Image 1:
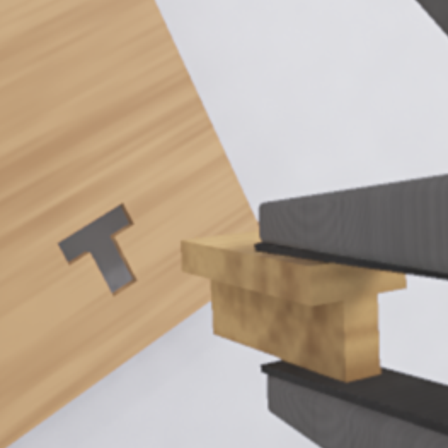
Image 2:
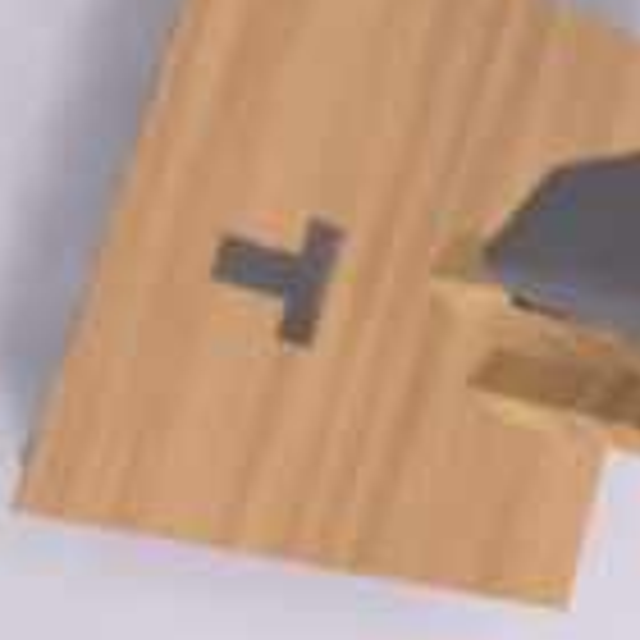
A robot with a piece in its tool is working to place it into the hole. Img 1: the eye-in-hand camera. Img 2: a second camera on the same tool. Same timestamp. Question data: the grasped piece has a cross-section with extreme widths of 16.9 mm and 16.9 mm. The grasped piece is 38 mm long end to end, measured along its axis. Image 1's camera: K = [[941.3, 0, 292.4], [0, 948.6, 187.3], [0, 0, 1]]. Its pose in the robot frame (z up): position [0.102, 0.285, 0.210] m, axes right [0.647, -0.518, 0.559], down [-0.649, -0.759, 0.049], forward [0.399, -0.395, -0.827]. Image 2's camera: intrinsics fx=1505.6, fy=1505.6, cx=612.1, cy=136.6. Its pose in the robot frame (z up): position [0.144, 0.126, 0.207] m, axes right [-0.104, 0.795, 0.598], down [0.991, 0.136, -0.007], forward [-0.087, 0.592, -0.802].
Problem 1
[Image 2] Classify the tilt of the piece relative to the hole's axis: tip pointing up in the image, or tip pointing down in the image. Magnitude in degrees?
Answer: 0 deg

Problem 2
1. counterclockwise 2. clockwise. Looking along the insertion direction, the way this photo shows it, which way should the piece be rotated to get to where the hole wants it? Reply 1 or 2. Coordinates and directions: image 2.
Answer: 1

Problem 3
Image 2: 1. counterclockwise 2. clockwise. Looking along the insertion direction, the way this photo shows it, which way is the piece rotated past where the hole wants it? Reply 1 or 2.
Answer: 2

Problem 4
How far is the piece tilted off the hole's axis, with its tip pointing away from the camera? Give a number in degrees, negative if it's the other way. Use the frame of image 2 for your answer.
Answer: 0

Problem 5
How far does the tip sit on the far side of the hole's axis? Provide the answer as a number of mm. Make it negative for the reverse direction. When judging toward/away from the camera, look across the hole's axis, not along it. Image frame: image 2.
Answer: 1.3
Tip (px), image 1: (226, 283)
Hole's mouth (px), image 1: (108, 256)
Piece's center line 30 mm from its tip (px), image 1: (328, 310)
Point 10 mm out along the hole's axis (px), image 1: (127, 261)
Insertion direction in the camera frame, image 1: [-0.56, -0.05, 0.83]
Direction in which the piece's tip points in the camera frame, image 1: [-0.56, -0.05, 0.83]
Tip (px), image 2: (490, 306)
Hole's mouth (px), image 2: (274, 271)
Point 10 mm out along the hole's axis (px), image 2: (306, 276)
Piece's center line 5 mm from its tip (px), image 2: (515, 310)
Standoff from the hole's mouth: 53.1 mm
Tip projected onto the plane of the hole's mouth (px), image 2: (282, 273)
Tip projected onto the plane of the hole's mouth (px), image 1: (105, 251)

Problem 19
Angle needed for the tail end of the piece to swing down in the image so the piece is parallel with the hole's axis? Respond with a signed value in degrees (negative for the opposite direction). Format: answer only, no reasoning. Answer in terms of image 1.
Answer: 0
